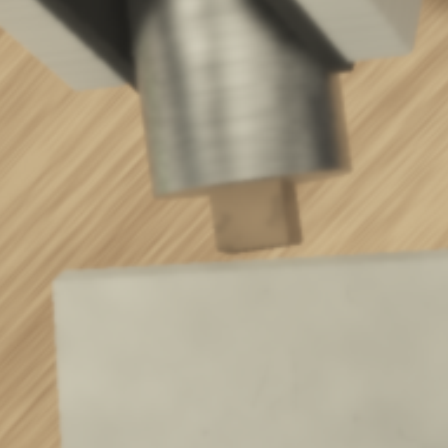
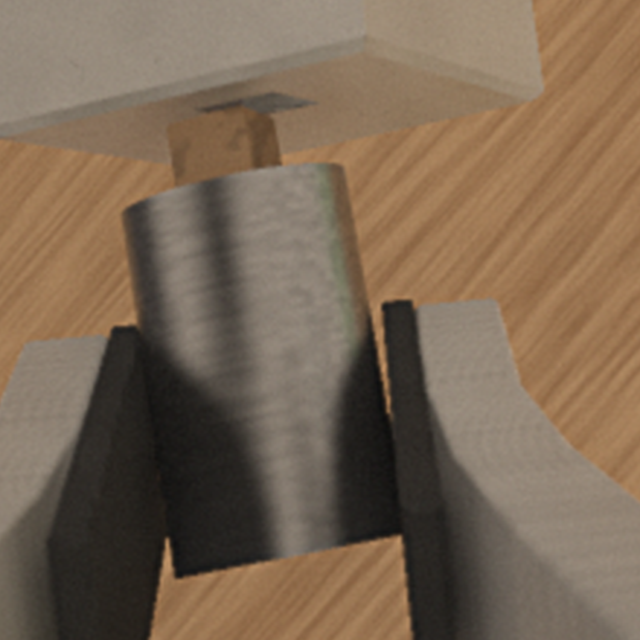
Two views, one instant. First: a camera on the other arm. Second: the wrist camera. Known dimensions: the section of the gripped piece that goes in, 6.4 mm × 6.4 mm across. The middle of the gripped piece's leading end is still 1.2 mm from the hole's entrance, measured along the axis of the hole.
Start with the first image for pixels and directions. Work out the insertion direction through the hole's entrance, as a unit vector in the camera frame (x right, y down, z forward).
[0.06, 1.00, -0.02]
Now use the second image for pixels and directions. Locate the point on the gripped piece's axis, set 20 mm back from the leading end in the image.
(262, 377)
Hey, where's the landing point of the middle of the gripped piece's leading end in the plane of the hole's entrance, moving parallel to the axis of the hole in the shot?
(219, 105)
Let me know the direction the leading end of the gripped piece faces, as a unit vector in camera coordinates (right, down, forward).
[-0.19, -0.95, 0.24]
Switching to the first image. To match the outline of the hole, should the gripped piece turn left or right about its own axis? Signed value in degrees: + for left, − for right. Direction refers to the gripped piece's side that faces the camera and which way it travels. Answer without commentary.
-10
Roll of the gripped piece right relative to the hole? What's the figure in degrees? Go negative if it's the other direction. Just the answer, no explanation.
-10
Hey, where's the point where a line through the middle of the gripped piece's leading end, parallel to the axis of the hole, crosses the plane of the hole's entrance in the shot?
(261, 262)
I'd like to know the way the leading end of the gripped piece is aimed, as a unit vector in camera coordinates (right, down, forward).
[0.13, 0.99, -0.01]
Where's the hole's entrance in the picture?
(246, 264)
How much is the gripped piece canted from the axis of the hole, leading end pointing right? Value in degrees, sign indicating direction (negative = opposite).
+4
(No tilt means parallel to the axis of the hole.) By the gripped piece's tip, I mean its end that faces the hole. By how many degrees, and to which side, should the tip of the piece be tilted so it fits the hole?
4° to the left
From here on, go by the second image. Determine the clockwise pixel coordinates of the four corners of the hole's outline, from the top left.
(197, 109), (271, 92), (316, 103), (244, 119)
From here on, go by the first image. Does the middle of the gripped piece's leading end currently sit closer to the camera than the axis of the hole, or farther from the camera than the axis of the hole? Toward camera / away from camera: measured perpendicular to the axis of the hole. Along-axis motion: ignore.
closer
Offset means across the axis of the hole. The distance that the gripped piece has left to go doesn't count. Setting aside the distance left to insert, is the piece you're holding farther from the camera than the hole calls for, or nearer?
Nearer
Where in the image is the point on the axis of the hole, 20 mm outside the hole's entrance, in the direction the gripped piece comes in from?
(234, 45)
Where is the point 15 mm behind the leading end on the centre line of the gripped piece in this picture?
(239, 81)
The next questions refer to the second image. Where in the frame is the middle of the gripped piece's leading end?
(220, 121)
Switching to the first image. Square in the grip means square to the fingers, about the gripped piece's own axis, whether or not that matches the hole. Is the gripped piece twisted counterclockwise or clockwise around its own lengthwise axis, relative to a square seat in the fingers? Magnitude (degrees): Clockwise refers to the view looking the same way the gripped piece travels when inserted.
19° counterclockwise
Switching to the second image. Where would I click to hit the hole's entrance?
(257, 106)
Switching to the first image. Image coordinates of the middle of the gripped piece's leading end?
(261, 248)
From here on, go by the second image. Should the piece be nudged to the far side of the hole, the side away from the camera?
Yes
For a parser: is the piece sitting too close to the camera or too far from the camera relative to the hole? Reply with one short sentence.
It is too close to the camera.
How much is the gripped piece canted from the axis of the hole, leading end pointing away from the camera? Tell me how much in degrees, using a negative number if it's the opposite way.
+3
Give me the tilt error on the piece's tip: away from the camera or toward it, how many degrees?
Away from the camera, 3°
